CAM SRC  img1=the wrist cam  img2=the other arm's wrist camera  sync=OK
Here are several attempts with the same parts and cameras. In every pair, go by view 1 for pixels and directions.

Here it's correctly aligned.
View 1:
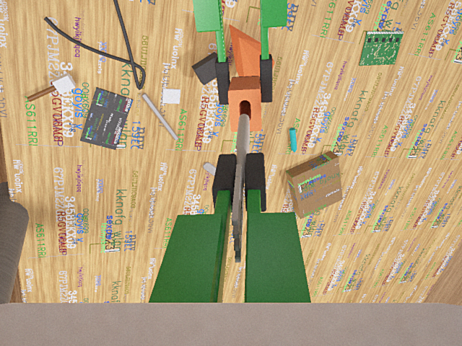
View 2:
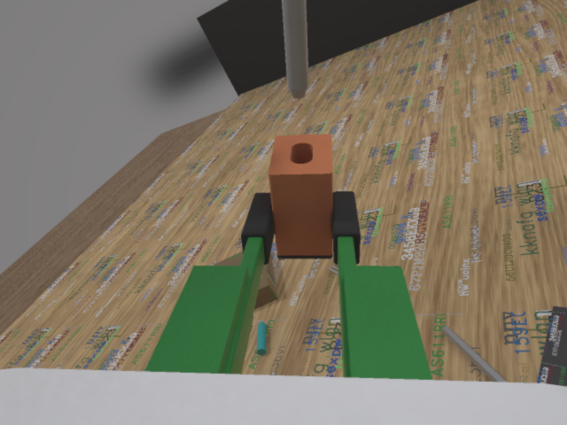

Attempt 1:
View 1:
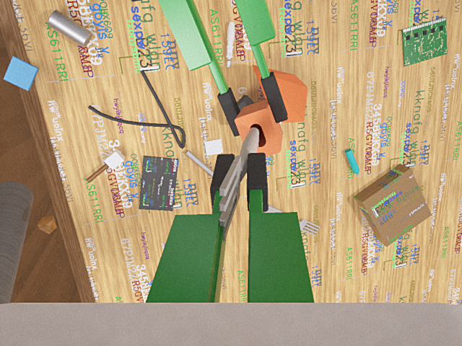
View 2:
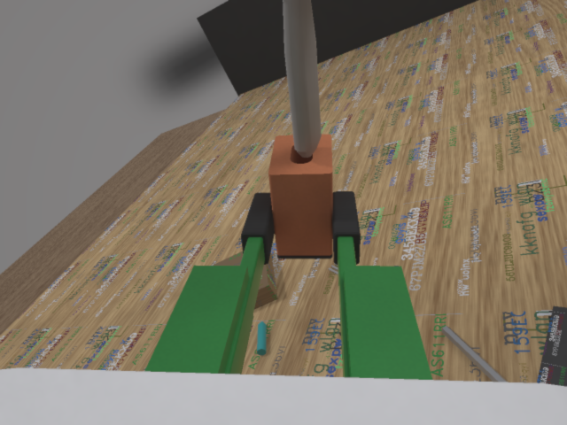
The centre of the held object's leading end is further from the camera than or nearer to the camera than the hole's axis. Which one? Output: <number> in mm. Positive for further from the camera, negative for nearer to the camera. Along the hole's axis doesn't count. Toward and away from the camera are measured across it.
2
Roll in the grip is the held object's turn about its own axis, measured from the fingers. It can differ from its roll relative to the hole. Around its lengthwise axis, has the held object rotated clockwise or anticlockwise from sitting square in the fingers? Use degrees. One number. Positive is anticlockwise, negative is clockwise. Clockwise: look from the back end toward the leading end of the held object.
-5
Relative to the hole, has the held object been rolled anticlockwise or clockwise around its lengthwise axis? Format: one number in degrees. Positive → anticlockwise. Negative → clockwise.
-22
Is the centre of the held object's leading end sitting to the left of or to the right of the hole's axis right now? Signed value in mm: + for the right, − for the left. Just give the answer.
-2
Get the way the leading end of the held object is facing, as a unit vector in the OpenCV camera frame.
[0.16, -0.32, 0.93]
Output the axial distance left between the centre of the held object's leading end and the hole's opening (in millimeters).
0
